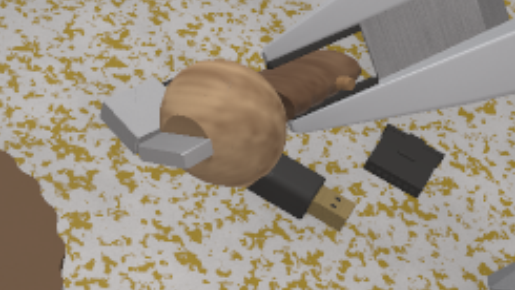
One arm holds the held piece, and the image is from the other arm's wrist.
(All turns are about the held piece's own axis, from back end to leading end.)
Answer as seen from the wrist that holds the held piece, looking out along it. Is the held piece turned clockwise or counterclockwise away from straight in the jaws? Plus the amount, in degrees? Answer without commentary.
Counterclockwise, 18°
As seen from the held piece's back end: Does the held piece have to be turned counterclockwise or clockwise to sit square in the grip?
Clockwise
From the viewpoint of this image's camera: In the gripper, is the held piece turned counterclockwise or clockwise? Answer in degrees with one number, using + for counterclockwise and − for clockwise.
-18
